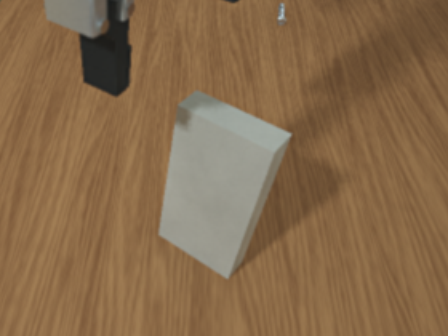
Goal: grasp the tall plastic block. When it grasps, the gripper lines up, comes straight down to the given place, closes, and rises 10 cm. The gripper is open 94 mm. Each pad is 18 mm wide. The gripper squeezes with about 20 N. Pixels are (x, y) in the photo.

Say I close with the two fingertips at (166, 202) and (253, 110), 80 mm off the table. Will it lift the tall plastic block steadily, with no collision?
Yes.
